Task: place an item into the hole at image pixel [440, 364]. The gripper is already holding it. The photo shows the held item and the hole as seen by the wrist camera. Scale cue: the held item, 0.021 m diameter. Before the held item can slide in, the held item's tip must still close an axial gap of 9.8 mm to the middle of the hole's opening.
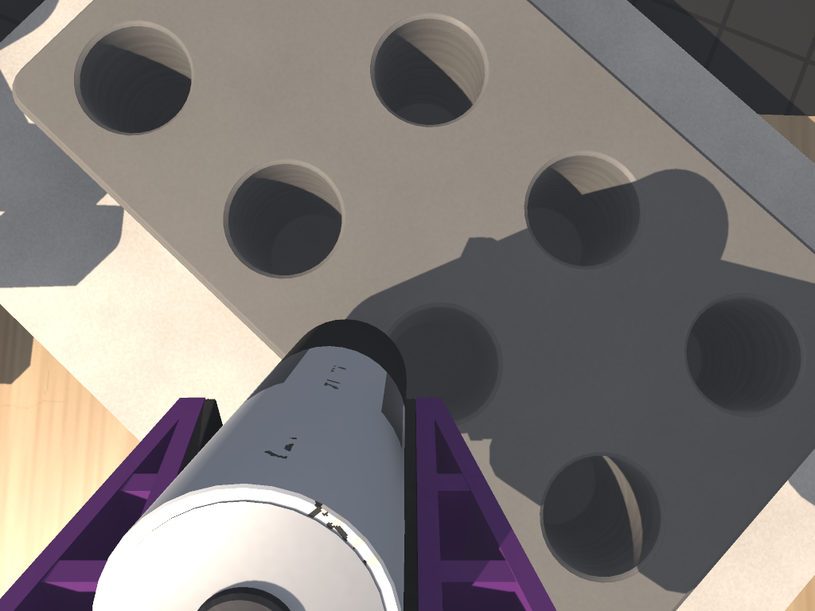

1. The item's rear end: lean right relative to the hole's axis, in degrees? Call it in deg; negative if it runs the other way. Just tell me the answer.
-1

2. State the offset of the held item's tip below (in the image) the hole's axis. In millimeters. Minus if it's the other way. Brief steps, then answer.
Tip at (346, 378), hole at (440, 364)
Gap along the axis ≈ 9.8 mm
Pushed straight in, it lands at (350, 377)
Its miss has a component of 13.0 px down in the image
Scale that way ≈ 5.28 px/mm
Offset = 13.0 / 5.28 = 2.5 mm
So: +2.5

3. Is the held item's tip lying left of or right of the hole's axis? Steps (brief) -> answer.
Tip at (346, 378), hole at (440, 364)
Gap along the axis ≈ 9.8 mm
Pushed straight in, it lands at (350, 377)
Its miss has a component of 89.7 px left
Scale that way ≈ 5.26 px/mm
Offset = 89.7 / 5.26 = 17.1 mm
So: Left

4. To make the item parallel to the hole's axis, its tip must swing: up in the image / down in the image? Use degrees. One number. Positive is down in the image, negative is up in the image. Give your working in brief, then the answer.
Tip at (346, 378)
50 mm back along its center line: (297, 504)
If it were straight, that would be at (302, 384)
The difference has a component of 121.3 px down in the image
At about 10.42 px/mm, that's 121.3 / 10.42 = 11.6 mm
Its rear end leans asin(11.6 / 50) = 13° that way, so its tip points up in the image
So: +13
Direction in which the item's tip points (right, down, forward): [0.00, -0.14, 0.99]
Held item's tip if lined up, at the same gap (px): (444, 364)
